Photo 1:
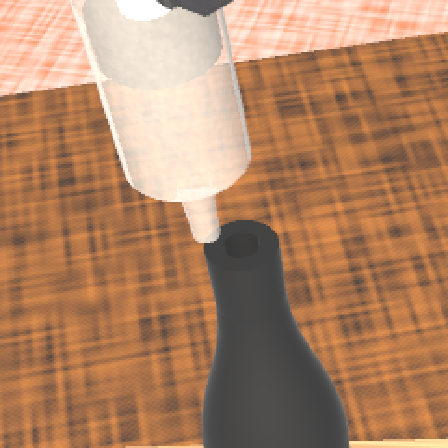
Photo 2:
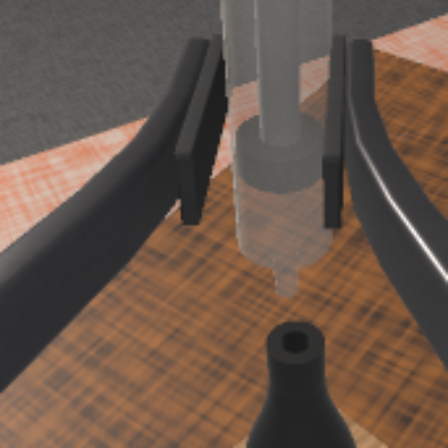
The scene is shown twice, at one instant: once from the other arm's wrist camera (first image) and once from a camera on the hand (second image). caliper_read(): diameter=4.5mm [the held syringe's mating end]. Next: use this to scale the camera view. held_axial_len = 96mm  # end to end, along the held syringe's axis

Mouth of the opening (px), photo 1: (241, 244)
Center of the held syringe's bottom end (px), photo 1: (207, 233)
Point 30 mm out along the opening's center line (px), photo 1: (207, 57)
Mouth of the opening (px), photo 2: (295, 342)
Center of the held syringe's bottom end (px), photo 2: (286, 290)
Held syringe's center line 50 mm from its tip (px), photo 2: (277, 45)
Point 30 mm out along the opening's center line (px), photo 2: (289, 219)
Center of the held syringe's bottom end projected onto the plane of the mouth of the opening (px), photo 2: (288, 316)
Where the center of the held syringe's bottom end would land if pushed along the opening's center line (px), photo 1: (215, 272)
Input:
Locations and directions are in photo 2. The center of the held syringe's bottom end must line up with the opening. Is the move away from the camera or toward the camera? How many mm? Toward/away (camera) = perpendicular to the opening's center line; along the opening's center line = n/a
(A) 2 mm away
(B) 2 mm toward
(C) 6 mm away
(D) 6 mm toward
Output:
D
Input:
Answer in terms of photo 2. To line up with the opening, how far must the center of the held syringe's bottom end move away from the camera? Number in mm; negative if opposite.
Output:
-6
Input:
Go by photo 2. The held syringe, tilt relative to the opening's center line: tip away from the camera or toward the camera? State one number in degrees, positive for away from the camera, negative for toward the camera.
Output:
-2.2
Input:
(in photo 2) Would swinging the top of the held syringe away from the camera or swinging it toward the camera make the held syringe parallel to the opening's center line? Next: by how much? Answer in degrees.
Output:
Toward, 2.2°
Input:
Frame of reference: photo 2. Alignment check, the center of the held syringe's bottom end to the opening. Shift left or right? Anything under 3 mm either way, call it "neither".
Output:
neither
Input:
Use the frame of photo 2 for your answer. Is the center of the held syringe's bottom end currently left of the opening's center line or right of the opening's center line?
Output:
Left
